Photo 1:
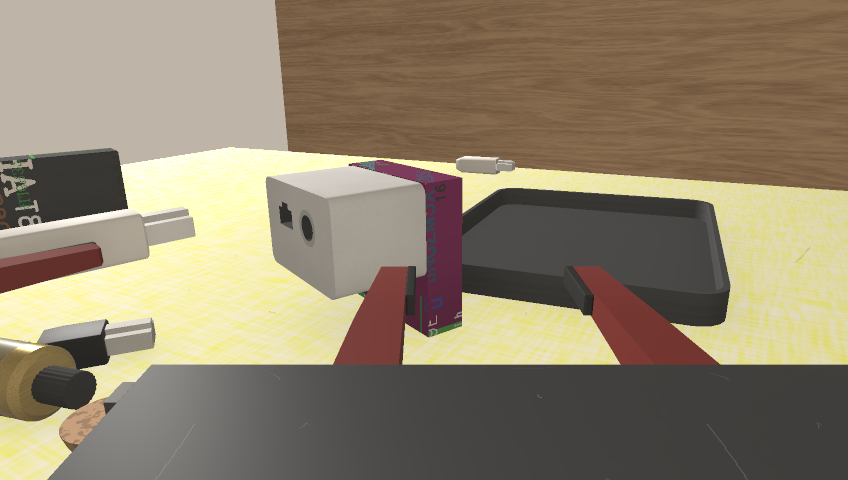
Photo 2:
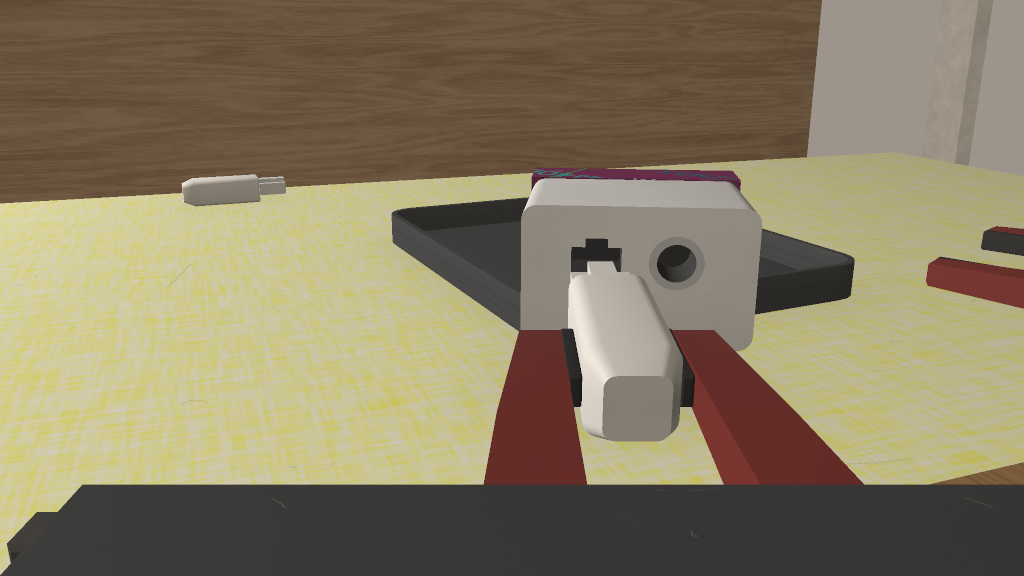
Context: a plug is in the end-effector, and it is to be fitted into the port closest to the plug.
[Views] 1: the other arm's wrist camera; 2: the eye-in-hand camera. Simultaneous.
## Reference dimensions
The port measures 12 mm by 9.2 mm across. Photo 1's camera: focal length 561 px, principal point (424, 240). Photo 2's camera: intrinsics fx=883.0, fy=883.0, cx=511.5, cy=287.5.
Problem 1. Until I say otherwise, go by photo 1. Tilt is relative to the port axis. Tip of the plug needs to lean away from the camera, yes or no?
No
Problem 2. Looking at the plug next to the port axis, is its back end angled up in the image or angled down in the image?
down
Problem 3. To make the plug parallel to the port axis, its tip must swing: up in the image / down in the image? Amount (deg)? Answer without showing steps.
down, 2°
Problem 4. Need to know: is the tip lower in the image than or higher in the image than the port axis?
higher
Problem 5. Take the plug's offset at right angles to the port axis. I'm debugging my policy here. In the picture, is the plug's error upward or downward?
Upward
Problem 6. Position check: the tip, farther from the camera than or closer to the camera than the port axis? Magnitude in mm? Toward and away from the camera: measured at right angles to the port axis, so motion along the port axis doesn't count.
closer, 1.6 mm
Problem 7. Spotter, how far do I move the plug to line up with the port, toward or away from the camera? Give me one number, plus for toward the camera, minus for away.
-1.6 mm
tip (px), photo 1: (188, 223)
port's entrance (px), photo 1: (285, 217)
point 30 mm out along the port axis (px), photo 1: (202, 231)
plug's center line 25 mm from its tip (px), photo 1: (106, 239)
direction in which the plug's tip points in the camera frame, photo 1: [0.75, -0.22, 0.62]
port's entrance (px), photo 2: (596, 261)
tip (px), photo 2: (599, 287)
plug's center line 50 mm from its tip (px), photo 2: (631, 389)
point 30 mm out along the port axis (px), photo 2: (595, 299)
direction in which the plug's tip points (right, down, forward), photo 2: [0.00, -0.30, 0.95]
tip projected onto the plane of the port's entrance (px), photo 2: (599, 246)
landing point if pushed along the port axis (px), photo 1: (285, 207)
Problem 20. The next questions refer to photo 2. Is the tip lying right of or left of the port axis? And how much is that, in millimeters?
right, 0.7 mm
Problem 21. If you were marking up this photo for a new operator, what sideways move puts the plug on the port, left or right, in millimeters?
Left, 0.7 mm
